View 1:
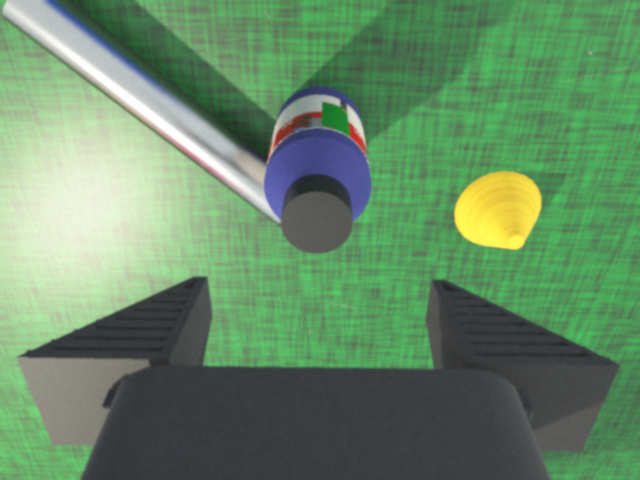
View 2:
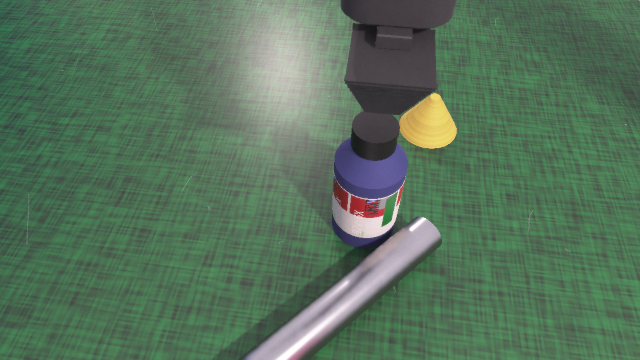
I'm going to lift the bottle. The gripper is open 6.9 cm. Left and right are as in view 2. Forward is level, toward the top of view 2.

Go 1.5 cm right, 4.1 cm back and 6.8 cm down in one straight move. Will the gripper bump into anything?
Yes
